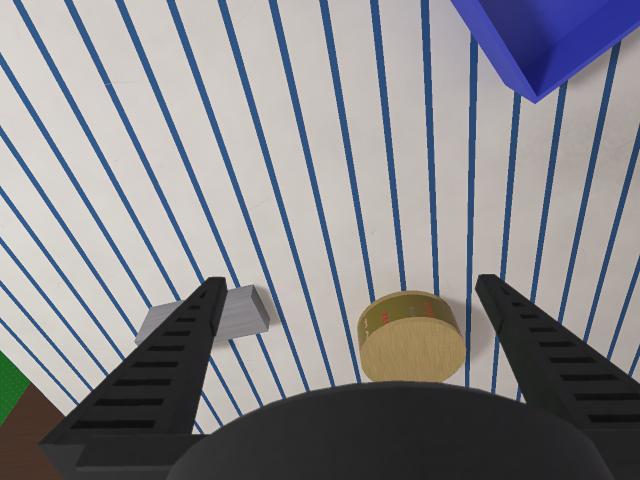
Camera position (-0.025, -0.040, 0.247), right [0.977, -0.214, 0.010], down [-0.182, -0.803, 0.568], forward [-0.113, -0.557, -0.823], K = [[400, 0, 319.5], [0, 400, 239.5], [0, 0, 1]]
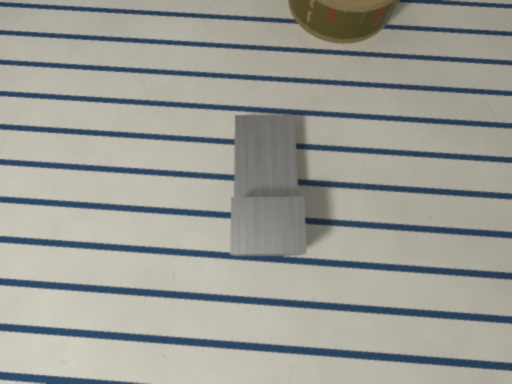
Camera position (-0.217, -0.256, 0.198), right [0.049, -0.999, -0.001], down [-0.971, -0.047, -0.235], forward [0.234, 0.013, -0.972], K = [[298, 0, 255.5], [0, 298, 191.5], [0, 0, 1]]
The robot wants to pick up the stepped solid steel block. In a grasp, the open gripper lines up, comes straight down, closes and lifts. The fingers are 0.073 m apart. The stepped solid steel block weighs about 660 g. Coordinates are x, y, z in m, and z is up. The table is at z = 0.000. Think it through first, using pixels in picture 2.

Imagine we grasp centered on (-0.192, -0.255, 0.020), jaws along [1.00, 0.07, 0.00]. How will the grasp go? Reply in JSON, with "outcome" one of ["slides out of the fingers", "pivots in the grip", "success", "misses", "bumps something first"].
Open fingertips: (254, 163) and (256, 284)
Their height above the table: 0.020 m
Way in: clear.
The fingers overlap it by 0.018 m from their tips.
Width at the pads: 0.030 m
Once gripped, the pads press on it head-on.
Weight: about 660 g
Center of mass: (266, 196), 0.023 m horizontally from the middle of where it's gripped
The pads can hold that.
Answer: {"outcome": "success"}
